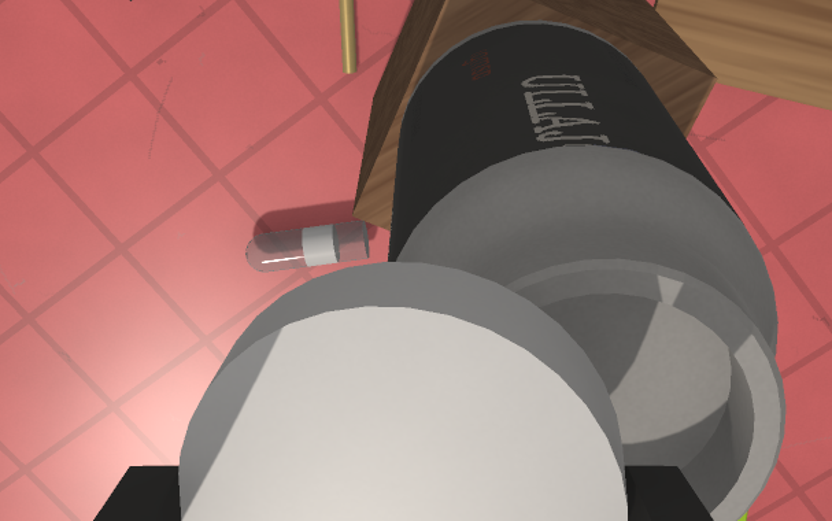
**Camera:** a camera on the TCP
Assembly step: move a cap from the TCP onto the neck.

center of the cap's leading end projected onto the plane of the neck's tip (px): [411, 438]
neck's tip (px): [601, 430]
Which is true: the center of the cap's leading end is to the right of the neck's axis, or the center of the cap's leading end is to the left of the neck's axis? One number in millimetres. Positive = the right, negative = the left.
-25.6
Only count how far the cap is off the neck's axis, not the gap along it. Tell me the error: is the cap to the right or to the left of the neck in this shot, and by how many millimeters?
To the left, 25.6 millimeters
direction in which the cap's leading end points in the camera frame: [0.14, -0.28, 0.95]
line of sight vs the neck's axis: 34 degrees
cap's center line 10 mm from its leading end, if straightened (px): [409, 500]
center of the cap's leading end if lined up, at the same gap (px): [605, 444]
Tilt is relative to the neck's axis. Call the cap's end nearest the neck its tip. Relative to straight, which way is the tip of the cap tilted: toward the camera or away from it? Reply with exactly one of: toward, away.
away
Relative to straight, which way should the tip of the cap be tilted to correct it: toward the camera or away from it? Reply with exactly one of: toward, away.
toward
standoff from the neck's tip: 3.4 mm
